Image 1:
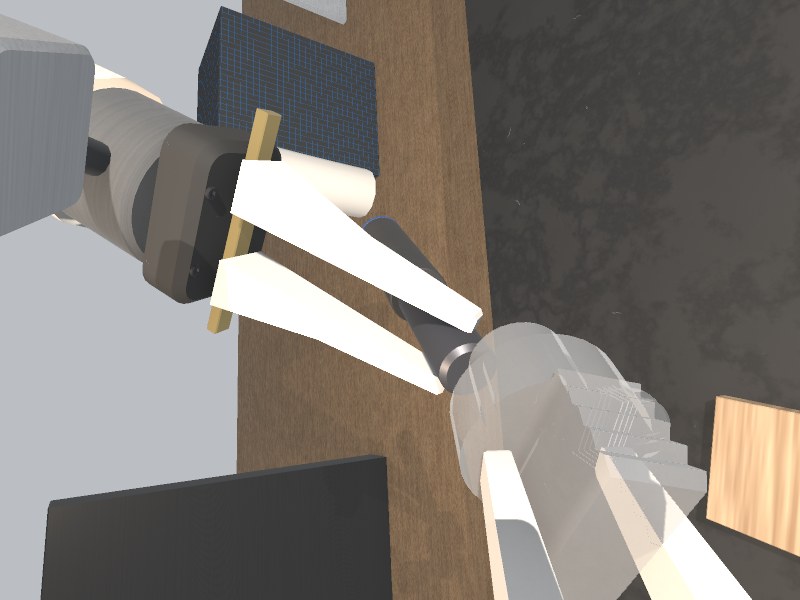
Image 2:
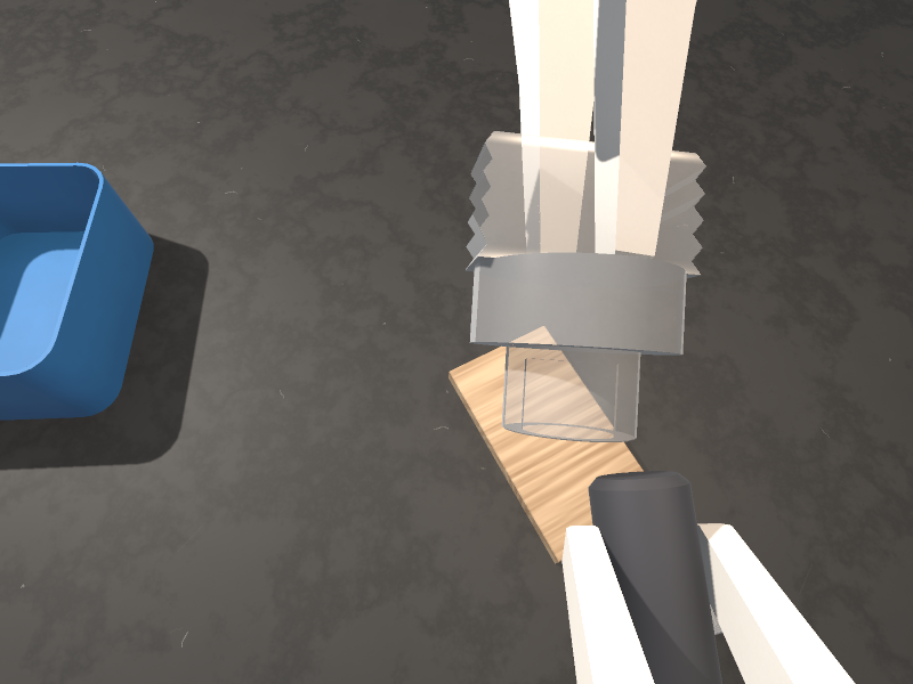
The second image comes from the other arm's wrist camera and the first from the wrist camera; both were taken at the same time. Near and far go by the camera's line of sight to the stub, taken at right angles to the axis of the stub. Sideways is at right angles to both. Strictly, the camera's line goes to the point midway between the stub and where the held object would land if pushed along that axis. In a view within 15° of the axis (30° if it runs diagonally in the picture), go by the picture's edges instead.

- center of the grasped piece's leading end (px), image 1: (516, 362)
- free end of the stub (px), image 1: (470, 372)
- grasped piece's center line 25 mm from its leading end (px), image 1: (540, 418)
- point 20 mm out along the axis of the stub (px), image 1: (494, 408)
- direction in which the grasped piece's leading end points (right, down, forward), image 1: [-0.04, -0.49, 0.87]
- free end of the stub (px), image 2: (636, 475)
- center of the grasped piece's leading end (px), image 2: (567, 431)
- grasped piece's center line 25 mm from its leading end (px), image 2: (573, 325)
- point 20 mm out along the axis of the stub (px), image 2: (623, 383)
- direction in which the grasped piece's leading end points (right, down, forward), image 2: [-0.06, 1.00, -0.04]
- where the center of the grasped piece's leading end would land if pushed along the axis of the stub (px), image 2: (572, 477)
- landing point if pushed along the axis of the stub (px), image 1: (502, 345)

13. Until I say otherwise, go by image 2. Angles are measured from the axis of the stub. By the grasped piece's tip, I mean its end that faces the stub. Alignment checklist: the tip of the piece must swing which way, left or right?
right

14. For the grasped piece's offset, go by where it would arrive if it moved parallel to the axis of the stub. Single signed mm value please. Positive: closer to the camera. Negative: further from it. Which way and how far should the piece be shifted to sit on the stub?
3.6

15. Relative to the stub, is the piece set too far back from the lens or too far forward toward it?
Too far back from the lens, 3.6 mm.

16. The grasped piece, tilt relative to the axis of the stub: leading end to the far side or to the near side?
far side
